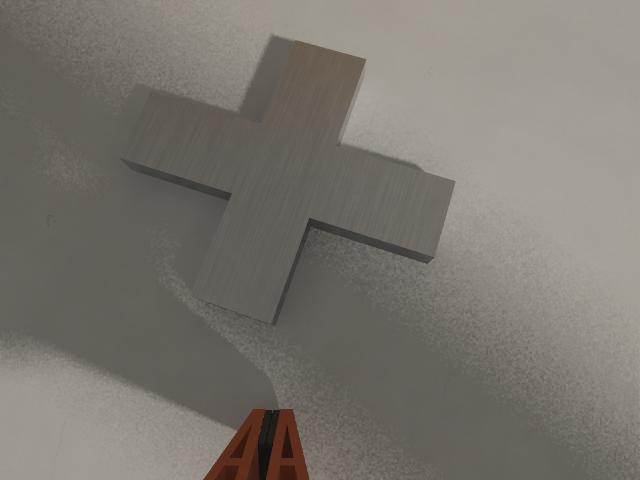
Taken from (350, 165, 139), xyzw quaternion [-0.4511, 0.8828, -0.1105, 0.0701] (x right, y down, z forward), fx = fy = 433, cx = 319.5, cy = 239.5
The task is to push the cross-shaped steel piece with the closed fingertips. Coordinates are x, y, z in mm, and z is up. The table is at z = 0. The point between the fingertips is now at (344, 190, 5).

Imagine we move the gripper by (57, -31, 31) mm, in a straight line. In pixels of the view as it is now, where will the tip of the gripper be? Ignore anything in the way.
(235, 176)

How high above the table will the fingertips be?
36 mm

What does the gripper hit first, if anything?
Nothing
